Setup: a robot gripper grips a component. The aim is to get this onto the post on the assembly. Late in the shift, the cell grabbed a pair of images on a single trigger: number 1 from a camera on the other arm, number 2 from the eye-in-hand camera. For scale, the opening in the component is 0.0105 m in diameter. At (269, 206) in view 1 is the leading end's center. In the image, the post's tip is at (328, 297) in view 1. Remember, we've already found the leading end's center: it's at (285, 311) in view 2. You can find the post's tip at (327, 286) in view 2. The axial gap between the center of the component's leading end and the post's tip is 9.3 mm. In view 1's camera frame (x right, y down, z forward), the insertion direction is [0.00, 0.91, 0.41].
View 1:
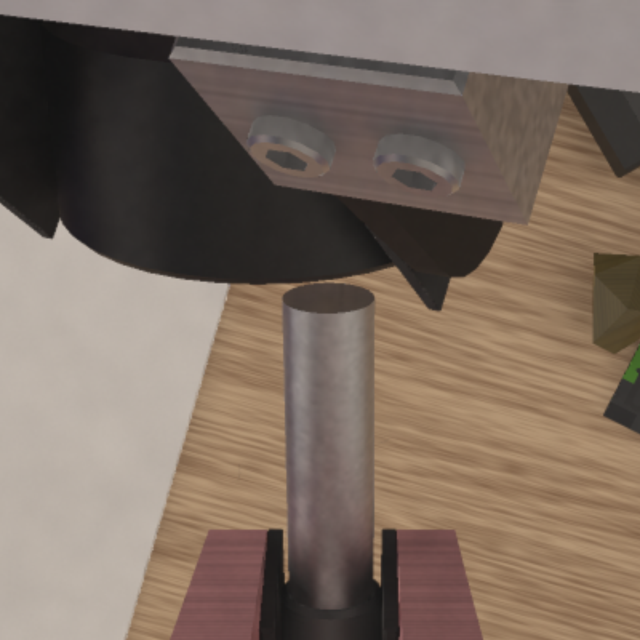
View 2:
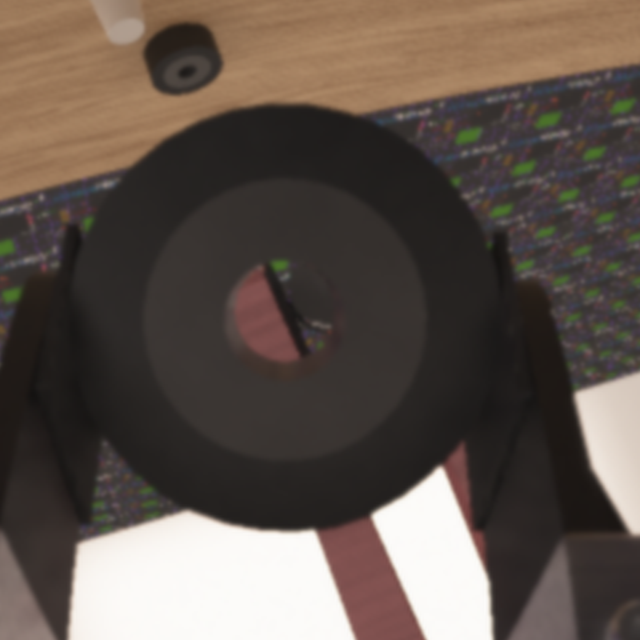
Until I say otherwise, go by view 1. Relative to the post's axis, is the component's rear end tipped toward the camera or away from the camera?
toward
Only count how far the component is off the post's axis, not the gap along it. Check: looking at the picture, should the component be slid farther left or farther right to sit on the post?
Farther right
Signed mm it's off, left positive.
5.4 mm
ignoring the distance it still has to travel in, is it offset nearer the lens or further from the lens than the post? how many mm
nearer the lens, 0.7 mm
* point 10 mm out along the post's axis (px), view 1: (327, 195)
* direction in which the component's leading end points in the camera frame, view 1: [0.00, 0.88, 0.48]
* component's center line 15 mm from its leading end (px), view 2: (285, 318)
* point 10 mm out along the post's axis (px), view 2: (328, 281)
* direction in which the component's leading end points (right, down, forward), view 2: [-0.03, -0.14, 0.99]
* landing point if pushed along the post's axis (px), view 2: (287, 312)
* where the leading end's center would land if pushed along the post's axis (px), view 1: (272, 301)
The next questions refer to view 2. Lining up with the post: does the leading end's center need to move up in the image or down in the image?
up
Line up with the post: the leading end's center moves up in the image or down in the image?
up
